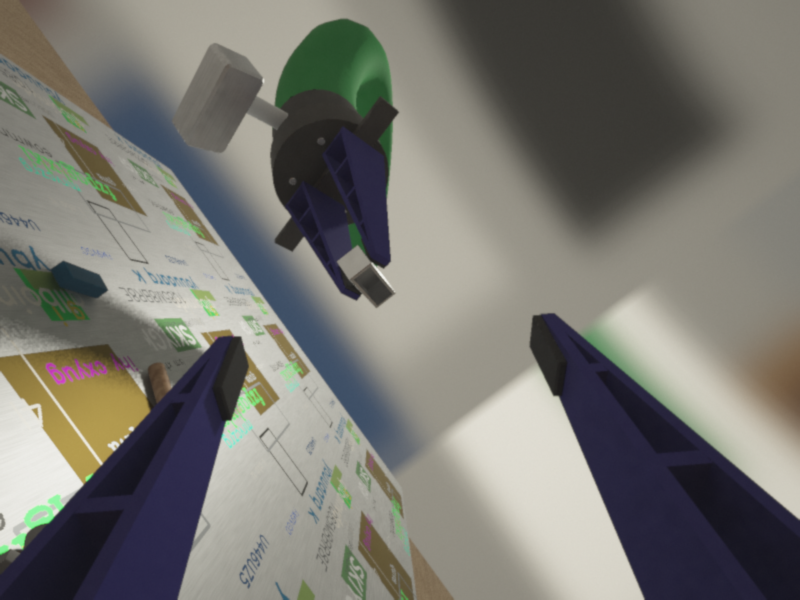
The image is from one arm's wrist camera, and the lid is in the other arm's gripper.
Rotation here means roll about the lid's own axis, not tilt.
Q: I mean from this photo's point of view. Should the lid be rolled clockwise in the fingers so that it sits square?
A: no
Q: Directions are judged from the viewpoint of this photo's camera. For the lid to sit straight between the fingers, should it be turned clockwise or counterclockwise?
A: counterclockwise
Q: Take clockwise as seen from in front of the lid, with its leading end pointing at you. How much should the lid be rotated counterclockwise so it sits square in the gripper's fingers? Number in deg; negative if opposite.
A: 21
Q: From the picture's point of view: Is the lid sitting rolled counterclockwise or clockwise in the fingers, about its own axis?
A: clockwise
